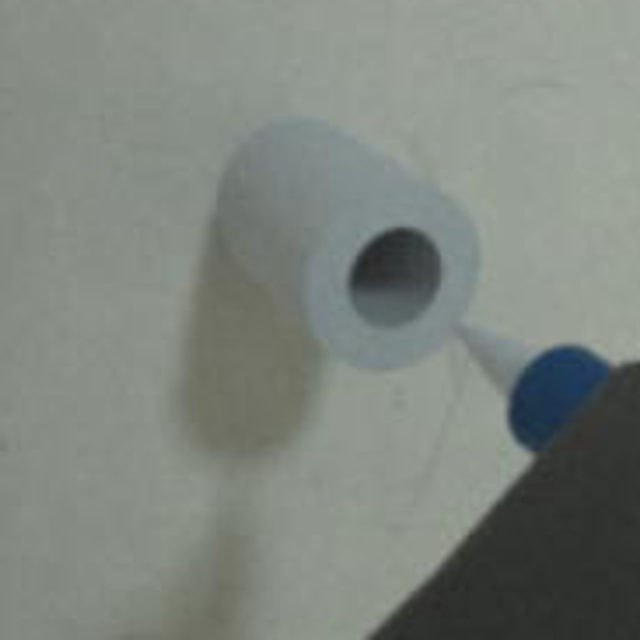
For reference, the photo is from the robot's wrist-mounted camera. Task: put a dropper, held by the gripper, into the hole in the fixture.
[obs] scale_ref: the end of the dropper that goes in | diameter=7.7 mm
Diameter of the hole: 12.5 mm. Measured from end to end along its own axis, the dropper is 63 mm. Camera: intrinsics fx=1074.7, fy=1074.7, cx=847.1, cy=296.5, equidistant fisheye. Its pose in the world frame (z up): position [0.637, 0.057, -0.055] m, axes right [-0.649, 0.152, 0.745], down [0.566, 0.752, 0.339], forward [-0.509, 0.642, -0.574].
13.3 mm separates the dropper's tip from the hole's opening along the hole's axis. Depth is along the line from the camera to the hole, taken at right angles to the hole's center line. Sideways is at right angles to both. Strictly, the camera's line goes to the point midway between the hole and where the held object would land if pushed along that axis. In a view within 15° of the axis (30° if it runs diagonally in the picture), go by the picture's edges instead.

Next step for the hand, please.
It's lined up and straight, so guide it straight in.
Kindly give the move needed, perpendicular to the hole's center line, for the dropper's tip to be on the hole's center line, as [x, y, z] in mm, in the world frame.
[0.3, -1.1, 0.0]
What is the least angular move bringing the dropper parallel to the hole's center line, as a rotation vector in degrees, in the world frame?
[0, 0, 0]
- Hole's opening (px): (396, 278)
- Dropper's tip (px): (456, 325)
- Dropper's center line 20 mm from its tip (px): (559, 401)
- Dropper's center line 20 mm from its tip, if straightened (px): (560, 401)
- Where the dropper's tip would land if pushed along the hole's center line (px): (401, 284)
